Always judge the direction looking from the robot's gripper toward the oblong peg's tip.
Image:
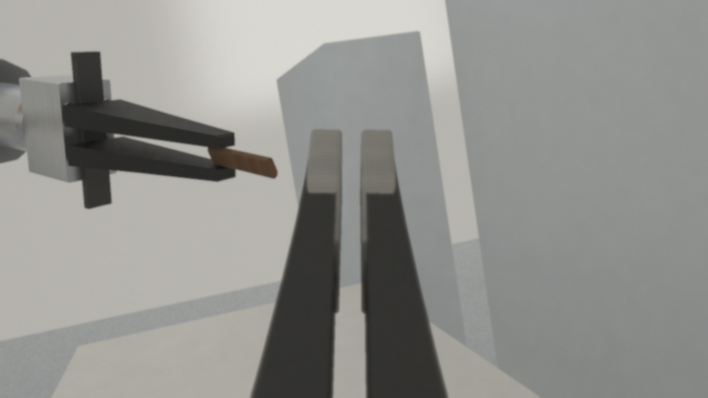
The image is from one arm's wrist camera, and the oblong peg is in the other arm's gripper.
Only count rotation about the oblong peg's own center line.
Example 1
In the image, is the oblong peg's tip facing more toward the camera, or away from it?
Toward
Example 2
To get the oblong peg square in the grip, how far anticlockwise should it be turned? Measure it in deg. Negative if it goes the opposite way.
25
